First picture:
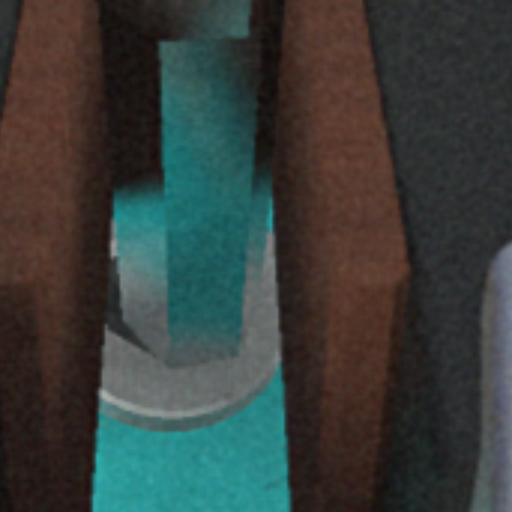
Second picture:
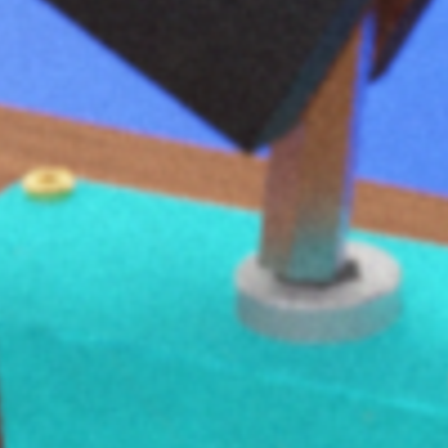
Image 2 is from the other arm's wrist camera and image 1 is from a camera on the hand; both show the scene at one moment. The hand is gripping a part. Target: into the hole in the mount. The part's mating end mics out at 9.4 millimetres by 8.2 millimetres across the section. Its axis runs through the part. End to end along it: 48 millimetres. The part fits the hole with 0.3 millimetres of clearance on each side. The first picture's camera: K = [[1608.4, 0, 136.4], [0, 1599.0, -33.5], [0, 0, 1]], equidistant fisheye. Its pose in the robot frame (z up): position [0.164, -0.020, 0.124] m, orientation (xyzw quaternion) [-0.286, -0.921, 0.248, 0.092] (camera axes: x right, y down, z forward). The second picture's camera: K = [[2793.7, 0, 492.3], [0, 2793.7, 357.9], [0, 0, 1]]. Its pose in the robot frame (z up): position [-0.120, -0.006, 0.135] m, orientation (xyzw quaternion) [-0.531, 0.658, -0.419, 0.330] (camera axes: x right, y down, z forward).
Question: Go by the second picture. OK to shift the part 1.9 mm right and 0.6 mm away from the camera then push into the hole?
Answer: No. Tilt the part's back end 7° left, pivoting on its bottom. Turn it 18° counterclockwise, as seen from its back end. Then make that move, and guide it straight in.
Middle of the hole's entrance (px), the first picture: (171, 295)
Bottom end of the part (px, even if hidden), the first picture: (192, 312)
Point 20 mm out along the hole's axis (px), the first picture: (187, 182)
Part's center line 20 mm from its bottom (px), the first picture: (193, 165)
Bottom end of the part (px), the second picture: (300, 268)
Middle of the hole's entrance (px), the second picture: (318, 270)
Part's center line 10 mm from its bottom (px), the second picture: (310, 177)
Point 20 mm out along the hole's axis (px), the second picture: (314, 86)
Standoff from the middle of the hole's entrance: 0.6 mm
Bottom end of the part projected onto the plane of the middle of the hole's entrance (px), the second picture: (300, 273)
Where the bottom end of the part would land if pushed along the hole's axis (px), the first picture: (191, 314)
